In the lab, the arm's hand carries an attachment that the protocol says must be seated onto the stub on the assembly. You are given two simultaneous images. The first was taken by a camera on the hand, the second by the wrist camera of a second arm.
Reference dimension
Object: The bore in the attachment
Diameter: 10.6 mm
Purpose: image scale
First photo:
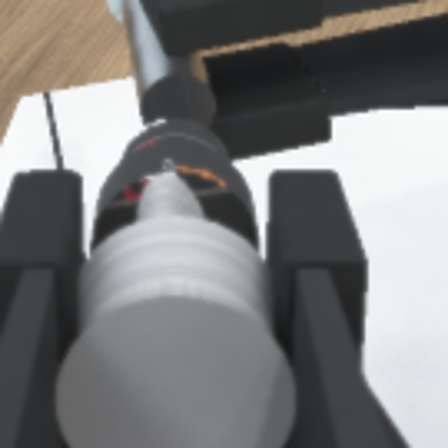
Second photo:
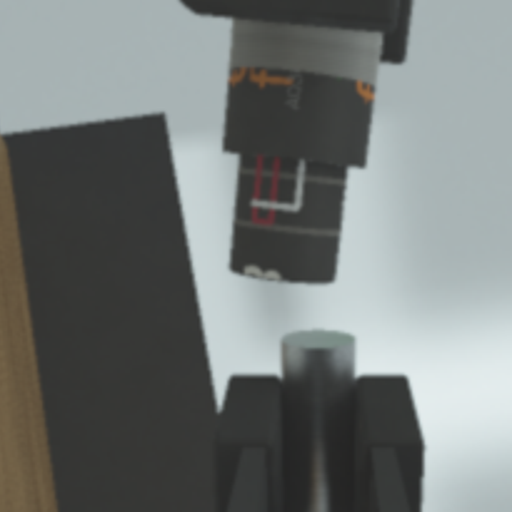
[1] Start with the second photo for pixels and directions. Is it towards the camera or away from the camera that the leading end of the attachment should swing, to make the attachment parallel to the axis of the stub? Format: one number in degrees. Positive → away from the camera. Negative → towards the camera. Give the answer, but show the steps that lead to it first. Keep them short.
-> If it were straight, the attachment would be seen about 80° from end-on
It's seen about 84° from end-on
Its tail end leans 84 - 80 = 4° away from the camera, so its leading end points towards the camera
Answer: 4
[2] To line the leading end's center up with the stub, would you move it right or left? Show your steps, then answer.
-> Leading end at (282, 276), stub at (318, 338)
Gap along the axis ≈ 7.9 mm
Pushed straight on, it lands at (282, 335)
Its miss has a component of 35.8 px left
Scale that way ≈ 7.64 px/mm
Offset = 35.8 / 7.64 = 4.7 mm
Answer: right
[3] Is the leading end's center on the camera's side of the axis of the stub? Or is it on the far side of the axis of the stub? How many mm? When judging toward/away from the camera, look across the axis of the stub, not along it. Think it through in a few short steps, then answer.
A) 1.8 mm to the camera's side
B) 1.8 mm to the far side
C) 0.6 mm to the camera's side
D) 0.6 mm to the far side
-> The second photo: leading end at (282, 276), stub at (318, 338)
The first photo: leading end at (175, 170), stub at (177, 108)
Let g be the gap along the axis, d the offset away from the second photo's camera, and s the offset to the right in the second photo
s ≈ -4.7 mm
In the second photo it looks 8.1 mm out along the axis: 0.97 g + 0.24 d = 8.1
In the first photo it looks -2.1 mm across the axis (right is positive): -1.0 d + 0.07 s = -2.1
Solving: g = 7.9 mm, d = 1.8 mm
Answer: B
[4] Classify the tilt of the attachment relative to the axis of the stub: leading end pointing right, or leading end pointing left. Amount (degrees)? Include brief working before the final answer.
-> Leading end at (282, 276)
20 mm back along its center line: (298, 117)
If it were straight, that would be at (280, 115)
The difference has a component of 18.3 px right
At about 8.09 px/mm, that's 18.3 / 8.09 = 2.3 mm
Its tail end leans asin(2.3 / 20) = 7° that way, so its leading end points left
Answer: left, 7°
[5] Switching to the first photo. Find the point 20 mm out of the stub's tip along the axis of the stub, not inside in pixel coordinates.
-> (194, 179)
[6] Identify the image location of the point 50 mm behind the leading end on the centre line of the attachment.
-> (175, 374)
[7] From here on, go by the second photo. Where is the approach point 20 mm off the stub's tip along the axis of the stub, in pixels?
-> (318, 182)
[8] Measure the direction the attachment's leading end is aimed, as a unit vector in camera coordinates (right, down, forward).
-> [-0.11, 0.97, 0.22]
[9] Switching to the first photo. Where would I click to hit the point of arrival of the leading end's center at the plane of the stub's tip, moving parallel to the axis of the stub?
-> (169, 144)
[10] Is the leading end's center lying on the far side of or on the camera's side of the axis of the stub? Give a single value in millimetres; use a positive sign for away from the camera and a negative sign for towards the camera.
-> 4.6
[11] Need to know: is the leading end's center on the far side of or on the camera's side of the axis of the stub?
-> far side
